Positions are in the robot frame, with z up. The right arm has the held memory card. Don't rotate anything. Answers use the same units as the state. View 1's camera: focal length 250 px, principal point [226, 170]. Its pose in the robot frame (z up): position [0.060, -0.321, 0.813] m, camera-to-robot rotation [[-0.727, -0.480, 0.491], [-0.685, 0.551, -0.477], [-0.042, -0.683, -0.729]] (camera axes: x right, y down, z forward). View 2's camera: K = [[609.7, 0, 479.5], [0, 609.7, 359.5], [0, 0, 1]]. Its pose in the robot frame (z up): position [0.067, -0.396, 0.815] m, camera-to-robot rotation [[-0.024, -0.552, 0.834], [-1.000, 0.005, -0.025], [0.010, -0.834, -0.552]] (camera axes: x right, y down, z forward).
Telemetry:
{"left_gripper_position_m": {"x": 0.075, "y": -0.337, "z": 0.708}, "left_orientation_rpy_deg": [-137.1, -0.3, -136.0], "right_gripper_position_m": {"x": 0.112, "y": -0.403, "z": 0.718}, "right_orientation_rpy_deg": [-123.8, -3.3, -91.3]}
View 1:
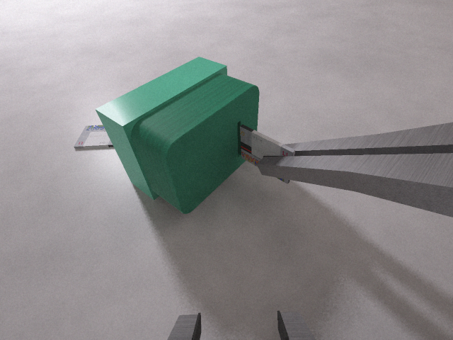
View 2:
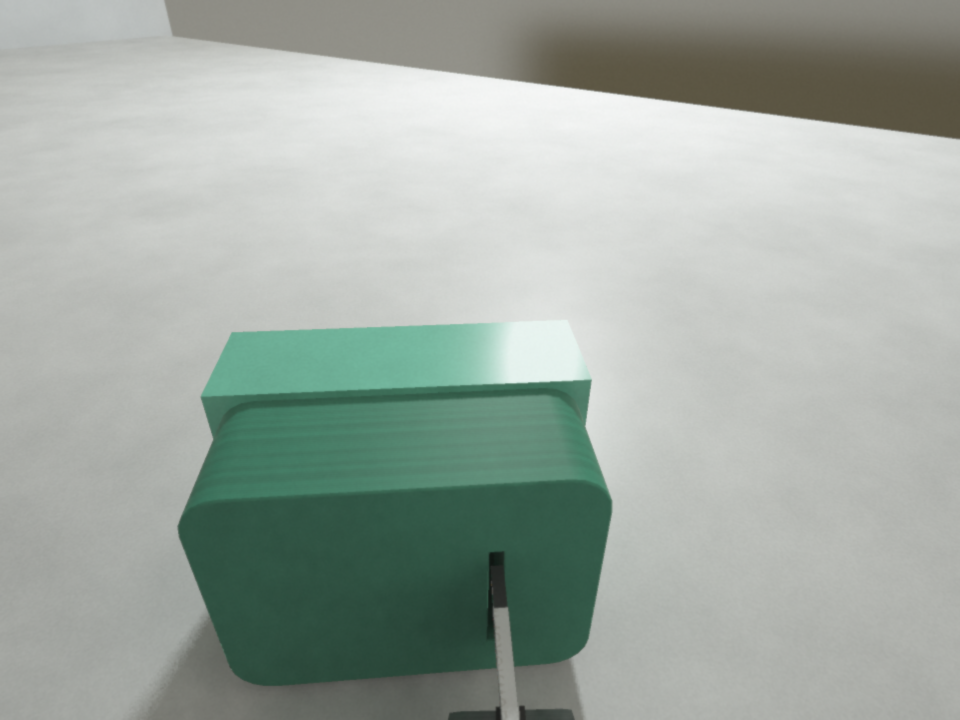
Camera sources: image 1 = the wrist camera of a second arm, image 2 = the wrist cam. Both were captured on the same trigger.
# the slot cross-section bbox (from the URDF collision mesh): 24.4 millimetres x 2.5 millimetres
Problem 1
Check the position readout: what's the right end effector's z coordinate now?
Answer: 0.718 m
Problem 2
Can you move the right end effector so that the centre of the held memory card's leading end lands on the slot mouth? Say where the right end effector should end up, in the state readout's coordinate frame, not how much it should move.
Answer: {"x": 0.113, "y": -0.402, "z": 0.719}
